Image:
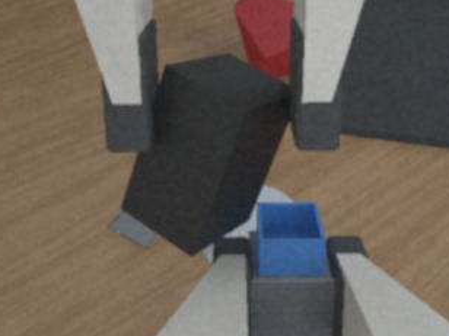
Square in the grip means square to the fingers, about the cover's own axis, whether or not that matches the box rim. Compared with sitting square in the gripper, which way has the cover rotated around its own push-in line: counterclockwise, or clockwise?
It has rotated clockwise, by 31.5 degrees.
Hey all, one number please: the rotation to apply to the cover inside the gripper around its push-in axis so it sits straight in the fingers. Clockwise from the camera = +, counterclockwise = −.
-31.5°
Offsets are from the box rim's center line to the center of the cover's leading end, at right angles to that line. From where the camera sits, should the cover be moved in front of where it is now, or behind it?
behind
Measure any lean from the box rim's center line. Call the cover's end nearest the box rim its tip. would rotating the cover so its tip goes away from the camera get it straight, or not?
no
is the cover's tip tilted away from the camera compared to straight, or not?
yes
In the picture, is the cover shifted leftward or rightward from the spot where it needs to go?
It's shifted leftward.
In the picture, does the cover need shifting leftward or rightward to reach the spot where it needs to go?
It needs shifting rightward.
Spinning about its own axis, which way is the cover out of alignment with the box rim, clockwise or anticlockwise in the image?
It's out clockwise.
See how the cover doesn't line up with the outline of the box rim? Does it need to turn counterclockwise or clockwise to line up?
counterclockwise
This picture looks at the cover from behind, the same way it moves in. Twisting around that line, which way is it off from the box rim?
Clockwise.
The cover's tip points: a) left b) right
a
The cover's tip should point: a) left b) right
b
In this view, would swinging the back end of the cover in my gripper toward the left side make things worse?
No
